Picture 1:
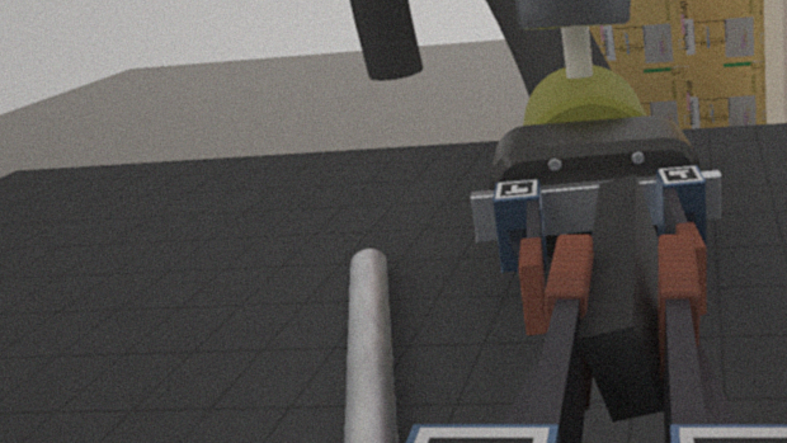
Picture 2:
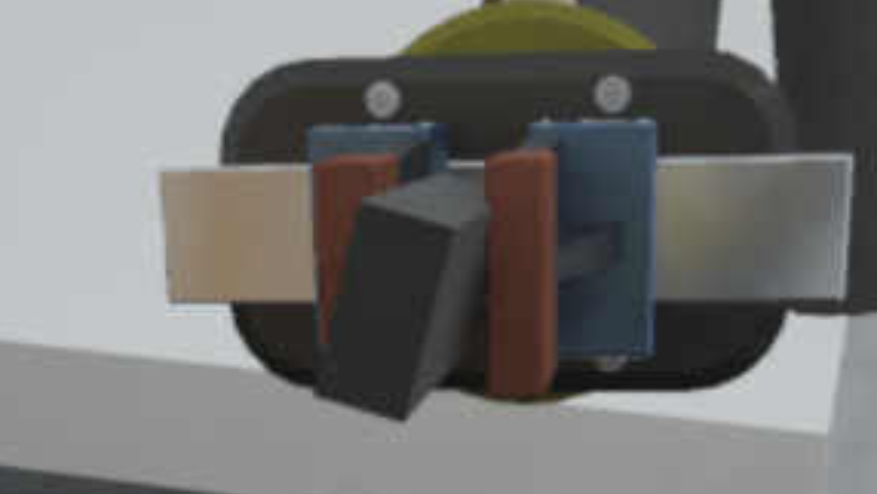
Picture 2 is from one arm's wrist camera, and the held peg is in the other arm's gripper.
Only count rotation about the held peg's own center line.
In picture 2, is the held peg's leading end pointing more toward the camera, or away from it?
Toward
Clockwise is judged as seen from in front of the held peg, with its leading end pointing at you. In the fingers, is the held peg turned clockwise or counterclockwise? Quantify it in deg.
16 deg clockwise
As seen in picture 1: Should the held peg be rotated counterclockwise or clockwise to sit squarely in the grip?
Clockwise
